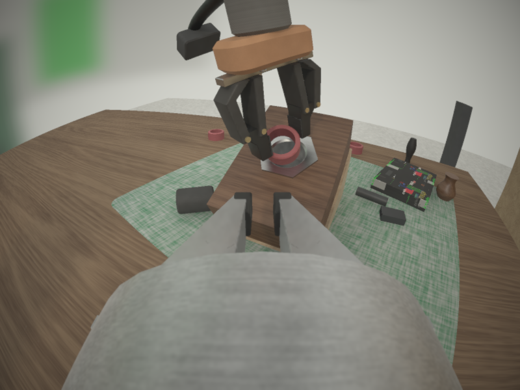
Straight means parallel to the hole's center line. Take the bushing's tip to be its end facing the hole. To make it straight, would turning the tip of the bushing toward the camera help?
Yes
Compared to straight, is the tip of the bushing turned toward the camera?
No
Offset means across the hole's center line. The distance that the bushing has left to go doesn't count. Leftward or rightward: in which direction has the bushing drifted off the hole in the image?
Leftward
